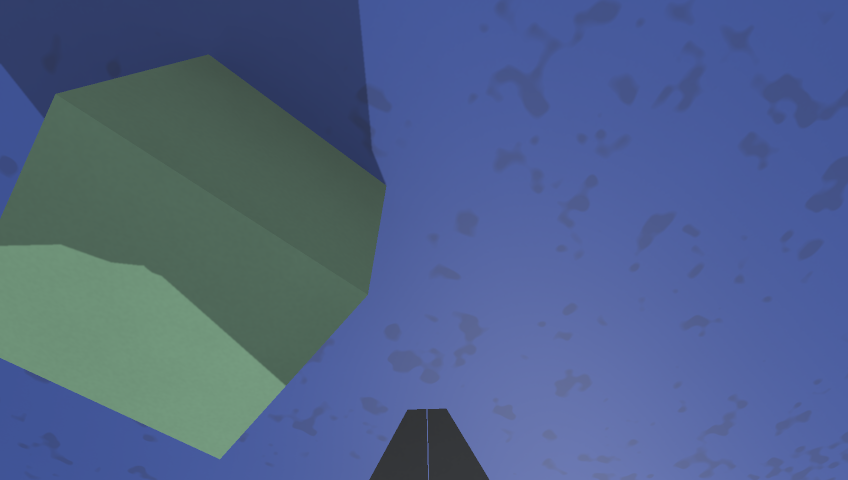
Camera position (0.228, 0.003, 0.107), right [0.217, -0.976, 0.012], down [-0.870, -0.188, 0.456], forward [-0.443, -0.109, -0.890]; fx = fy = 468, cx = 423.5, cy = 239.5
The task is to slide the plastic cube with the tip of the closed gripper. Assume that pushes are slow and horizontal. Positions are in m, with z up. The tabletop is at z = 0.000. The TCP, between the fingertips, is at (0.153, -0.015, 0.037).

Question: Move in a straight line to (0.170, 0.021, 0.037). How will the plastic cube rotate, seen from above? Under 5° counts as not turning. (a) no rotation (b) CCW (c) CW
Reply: a
